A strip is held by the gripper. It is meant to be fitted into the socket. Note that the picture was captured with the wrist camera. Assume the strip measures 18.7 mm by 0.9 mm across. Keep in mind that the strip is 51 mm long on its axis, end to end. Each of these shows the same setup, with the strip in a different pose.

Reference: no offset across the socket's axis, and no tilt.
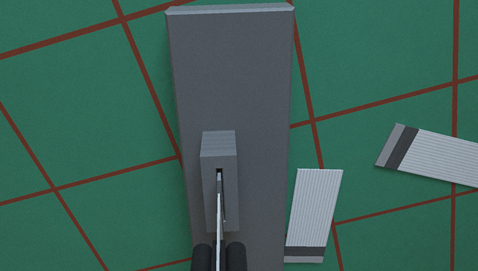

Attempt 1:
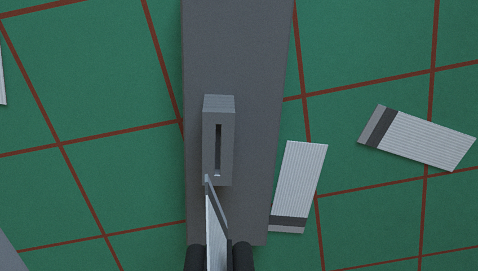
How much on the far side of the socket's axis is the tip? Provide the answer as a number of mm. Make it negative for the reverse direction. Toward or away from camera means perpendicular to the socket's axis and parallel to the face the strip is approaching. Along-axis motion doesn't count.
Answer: 6
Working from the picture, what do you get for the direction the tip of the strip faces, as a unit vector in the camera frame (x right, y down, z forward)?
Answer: [-0.10, -0.45, 0.88]

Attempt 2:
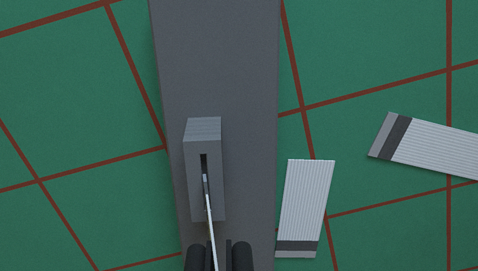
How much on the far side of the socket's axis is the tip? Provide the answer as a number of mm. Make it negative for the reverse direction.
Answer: 6
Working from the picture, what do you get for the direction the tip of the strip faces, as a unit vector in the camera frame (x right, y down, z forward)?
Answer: [-0.16, -0.44, 0.88]
